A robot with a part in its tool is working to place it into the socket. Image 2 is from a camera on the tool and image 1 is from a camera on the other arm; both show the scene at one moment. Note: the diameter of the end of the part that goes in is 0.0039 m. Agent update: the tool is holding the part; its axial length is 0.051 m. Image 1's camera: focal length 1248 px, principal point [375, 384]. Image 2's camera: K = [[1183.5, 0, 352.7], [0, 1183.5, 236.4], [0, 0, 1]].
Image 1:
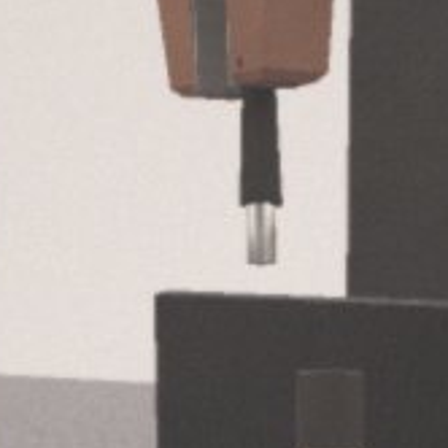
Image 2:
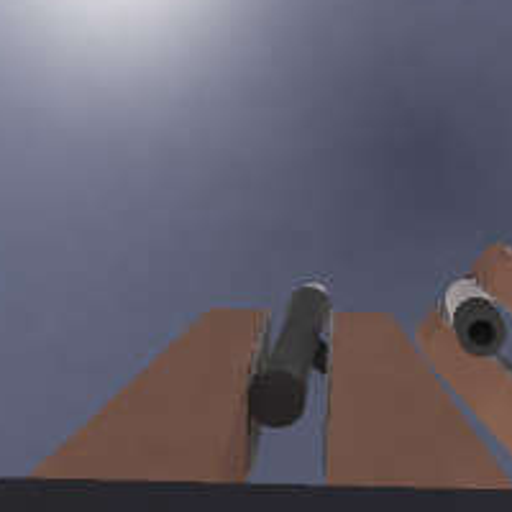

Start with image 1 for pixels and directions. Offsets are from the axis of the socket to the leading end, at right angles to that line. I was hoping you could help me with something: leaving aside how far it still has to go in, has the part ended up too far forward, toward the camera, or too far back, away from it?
back
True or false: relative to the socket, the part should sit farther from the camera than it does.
False
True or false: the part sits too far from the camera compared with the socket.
True
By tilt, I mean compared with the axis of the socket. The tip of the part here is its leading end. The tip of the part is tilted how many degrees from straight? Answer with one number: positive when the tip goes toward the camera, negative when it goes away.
+3°
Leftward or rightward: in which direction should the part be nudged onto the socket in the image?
Rightward
